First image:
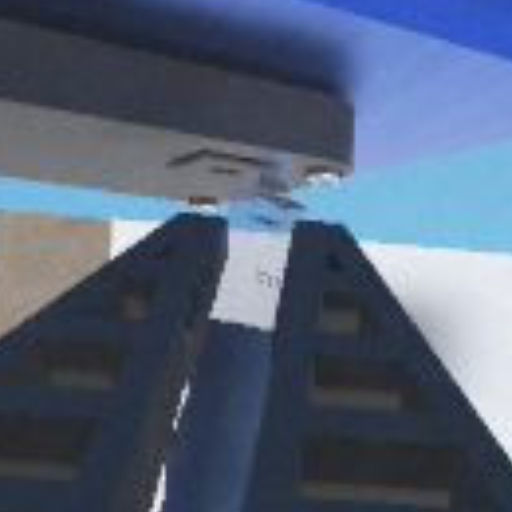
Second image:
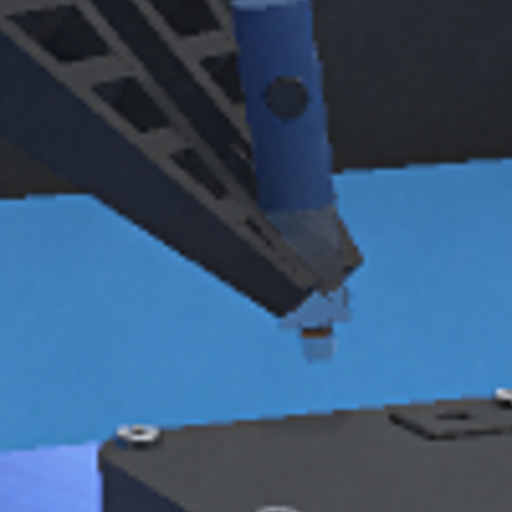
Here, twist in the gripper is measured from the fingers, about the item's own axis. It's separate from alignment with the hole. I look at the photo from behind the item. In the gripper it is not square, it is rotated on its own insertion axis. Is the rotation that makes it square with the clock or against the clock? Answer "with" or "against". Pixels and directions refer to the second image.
with
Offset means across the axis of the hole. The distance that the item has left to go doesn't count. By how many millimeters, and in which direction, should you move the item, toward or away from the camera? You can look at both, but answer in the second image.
16.9 mm toward the camera
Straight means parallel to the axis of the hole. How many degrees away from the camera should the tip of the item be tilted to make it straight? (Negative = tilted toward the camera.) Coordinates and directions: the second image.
-6°
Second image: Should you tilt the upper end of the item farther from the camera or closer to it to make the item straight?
farther
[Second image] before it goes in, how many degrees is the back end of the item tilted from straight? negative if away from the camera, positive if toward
+6°
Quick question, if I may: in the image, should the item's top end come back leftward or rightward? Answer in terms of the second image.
It should come back 8° rightward.
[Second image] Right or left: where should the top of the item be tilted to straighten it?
right
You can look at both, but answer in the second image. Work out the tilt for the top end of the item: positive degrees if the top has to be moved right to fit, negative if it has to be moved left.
+8°
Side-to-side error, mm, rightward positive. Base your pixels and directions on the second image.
-16.4 mm
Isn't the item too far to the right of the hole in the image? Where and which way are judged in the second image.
No
